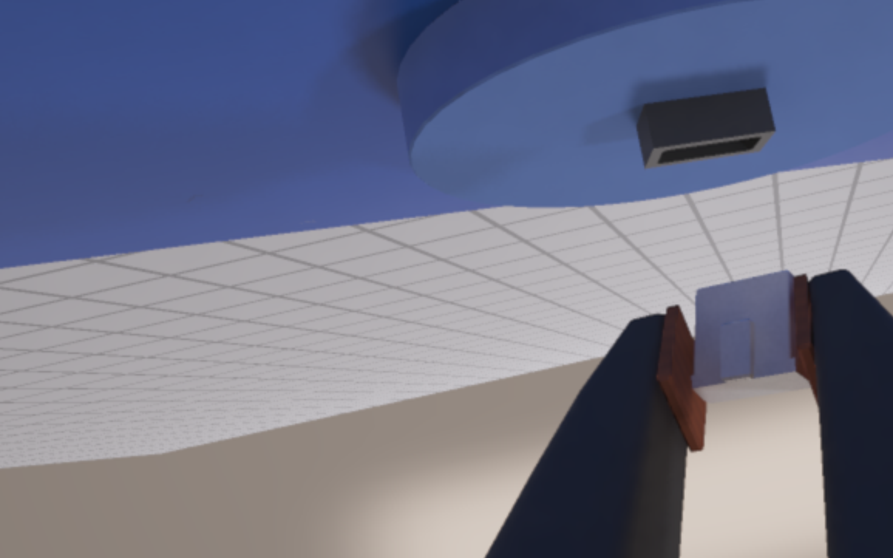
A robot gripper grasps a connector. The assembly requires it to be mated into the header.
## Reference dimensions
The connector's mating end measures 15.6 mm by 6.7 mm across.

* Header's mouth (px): (709, 150)
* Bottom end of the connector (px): (750, 287)
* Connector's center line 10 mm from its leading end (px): (750, 349)
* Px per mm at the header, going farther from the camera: 1.6
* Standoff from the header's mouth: 24 mm
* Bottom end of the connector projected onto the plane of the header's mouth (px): (717, 137)
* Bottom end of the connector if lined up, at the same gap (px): (740, 294)
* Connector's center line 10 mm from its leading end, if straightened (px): (764, 352)
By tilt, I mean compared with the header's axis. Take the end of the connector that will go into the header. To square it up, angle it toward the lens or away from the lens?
Toward the lens
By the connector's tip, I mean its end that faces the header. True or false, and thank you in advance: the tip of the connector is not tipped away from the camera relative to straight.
False
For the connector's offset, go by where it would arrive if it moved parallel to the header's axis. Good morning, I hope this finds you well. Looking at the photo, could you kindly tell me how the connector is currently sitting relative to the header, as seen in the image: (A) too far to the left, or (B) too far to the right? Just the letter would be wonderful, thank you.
B
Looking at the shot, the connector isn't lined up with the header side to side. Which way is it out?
Right
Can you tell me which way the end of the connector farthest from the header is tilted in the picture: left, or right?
Left
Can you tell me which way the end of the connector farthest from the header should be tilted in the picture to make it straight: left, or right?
Right
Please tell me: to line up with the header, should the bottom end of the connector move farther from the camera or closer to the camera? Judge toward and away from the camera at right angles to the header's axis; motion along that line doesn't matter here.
Farther
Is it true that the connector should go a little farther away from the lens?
Yes
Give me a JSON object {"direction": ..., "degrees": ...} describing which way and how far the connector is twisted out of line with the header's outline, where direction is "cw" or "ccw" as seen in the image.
{"direction": "ccw", "degrees": 38.2}
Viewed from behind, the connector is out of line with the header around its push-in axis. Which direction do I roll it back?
Clockwise
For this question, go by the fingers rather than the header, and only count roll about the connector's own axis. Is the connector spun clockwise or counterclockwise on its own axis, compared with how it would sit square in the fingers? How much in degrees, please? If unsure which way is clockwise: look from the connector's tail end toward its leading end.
11.6 deg counterclockwise
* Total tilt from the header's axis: 21.4 deg
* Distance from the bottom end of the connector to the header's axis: 6 mm
